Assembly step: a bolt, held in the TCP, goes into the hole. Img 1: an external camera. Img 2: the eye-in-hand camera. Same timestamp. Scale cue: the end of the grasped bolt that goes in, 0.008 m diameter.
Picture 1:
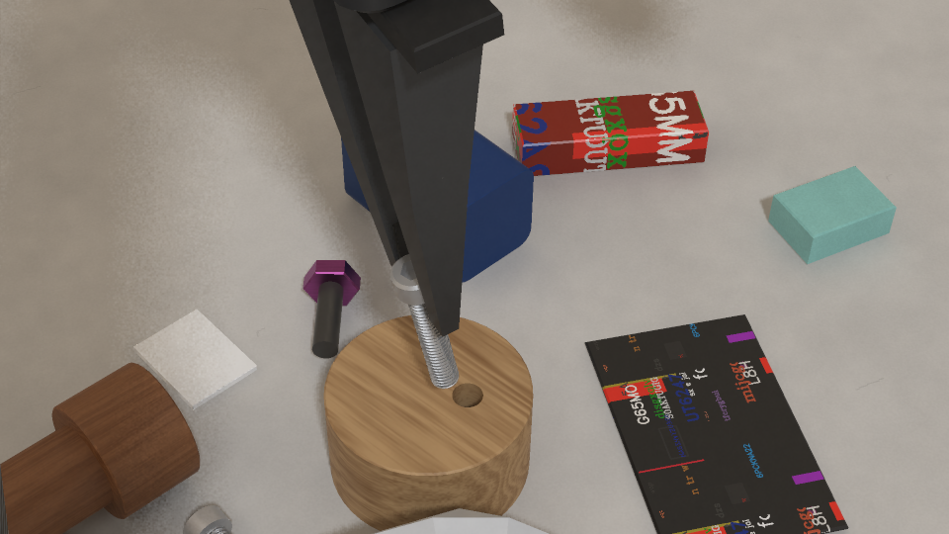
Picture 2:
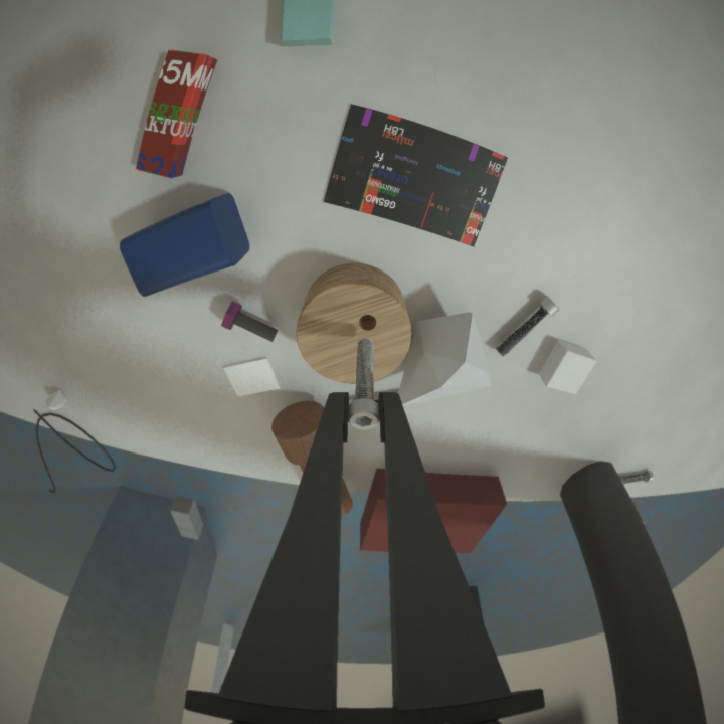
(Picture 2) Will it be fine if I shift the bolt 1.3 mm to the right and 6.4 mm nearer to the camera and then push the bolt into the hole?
Not yet. Swing the bolt's tail end 10° nearer to the camera, pivoting on its tip. Then make that move, and slide it straight in.
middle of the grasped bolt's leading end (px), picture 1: (445, 377)
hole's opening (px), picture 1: (467, 395)
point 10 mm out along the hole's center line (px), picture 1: (467, 372)
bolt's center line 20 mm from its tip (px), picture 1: (432, 333)
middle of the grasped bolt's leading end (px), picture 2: (365, 344)
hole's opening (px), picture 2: (367, 322)
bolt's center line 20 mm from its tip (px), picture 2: (364, 373)
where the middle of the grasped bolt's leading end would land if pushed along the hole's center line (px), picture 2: (365, 334)
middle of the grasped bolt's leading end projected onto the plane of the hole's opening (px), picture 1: (445, 401)

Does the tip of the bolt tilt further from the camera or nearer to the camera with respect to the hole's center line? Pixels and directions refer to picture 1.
further

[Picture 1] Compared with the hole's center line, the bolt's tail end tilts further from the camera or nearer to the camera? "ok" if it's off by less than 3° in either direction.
nearer

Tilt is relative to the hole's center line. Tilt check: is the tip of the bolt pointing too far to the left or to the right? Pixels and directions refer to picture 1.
right

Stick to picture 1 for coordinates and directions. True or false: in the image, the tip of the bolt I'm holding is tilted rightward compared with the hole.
True
